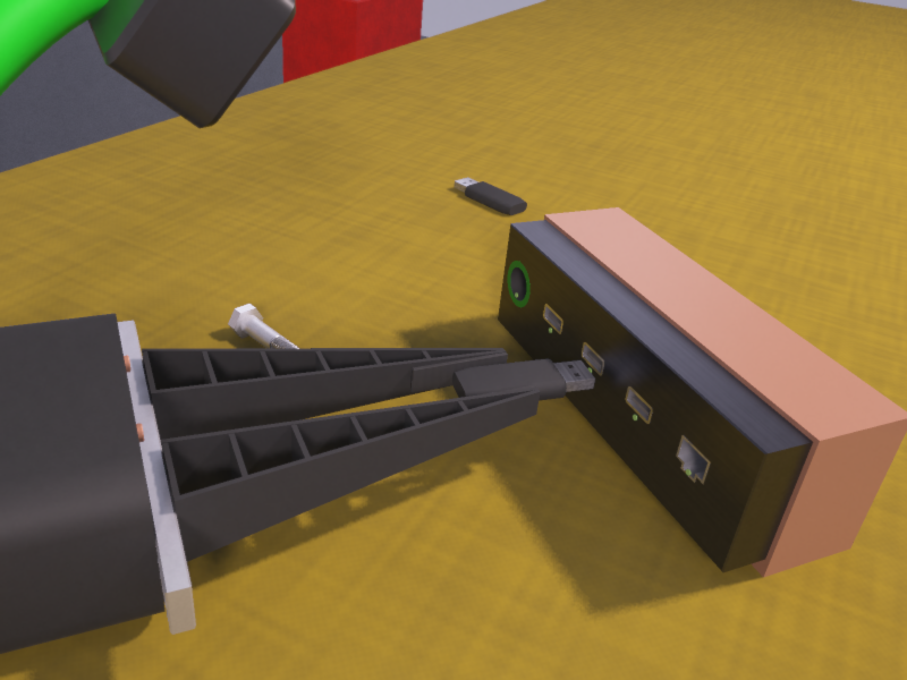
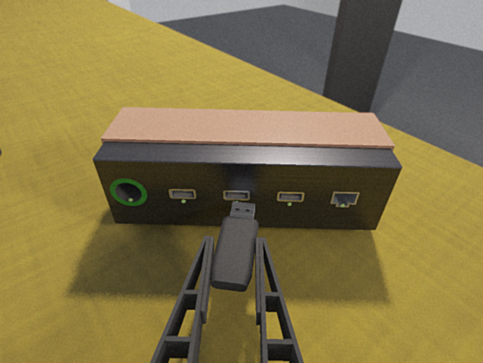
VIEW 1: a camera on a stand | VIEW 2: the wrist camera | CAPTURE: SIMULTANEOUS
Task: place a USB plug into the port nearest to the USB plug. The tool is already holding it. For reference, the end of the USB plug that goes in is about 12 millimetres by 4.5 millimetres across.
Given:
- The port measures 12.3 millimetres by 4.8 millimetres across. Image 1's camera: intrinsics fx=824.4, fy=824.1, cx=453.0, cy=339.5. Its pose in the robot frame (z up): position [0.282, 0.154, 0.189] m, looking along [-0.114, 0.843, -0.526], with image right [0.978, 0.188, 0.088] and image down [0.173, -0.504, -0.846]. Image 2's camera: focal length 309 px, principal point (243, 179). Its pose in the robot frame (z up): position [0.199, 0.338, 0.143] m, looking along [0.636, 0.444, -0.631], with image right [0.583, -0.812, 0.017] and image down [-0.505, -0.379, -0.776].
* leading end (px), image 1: (587, 374)
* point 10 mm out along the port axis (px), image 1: (568, 362)
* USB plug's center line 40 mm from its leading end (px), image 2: (231, 269)
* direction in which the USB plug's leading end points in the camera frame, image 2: [0.13, -0.63, 0.76]
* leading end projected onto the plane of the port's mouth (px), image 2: (244, 200)
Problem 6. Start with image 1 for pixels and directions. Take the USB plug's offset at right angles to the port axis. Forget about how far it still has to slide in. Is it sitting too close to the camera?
Yes
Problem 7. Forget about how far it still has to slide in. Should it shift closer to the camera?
No
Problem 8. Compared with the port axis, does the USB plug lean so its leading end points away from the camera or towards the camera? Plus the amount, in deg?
towards, 6 degrees
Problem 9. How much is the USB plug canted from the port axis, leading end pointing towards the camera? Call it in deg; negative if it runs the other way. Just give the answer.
6
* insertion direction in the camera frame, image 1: [0.91, -0.14, 0.38]
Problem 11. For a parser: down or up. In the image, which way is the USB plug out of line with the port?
down
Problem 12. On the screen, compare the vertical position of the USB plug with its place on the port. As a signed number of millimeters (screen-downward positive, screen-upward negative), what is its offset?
+5.1 mm
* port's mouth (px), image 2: (236, 195)
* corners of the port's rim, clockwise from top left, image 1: (584, 344), (603, 362), (600, 373), (582, 355)
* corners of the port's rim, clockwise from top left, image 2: (224, 191), (248, 192), (247, 199), (225, 198)
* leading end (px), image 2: (244, 205)
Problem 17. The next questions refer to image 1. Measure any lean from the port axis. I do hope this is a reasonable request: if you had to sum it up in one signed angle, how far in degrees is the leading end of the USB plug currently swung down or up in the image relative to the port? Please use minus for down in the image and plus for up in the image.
-4°
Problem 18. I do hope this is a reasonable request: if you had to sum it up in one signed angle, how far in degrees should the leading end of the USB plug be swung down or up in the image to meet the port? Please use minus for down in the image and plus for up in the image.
+4°
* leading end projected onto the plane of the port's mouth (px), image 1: (597, 372)
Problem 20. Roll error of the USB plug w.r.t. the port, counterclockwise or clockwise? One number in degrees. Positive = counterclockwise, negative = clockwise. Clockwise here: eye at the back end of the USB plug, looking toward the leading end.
0
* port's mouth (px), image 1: (592, 358)
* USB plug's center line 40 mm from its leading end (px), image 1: (481, 386)
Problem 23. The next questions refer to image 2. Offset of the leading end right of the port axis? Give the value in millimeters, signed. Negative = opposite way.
4.2
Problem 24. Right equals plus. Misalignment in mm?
4.2 mm
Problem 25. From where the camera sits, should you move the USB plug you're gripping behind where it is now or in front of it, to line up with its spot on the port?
In front
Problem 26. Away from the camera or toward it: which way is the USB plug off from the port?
away
